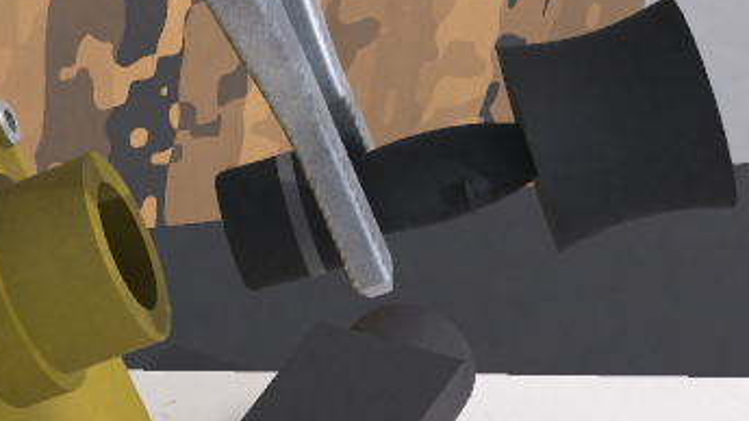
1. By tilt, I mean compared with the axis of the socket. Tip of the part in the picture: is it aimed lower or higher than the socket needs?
higher
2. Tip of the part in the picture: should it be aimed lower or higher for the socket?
lower
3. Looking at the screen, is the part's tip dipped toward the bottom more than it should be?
No
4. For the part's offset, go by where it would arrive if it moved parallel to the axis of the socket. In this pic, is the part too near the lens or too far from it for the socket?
Too near
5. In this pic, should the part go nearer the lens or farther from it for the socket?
Farther
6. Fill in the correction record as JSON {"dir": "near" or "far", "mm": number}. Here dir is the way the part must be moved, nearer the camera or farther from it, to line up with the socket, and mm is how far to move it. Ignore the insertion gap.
{"dir": "far", "mm": 2.2}
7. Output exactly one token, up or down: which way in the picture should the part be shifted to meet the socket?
up
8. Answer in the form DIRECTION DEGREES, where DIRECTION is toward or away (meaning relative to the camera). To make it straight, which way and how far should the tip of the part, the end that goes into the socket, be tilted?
away 5
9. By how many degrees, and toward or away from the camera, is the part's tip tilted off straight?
5 degrees, toward the camera.
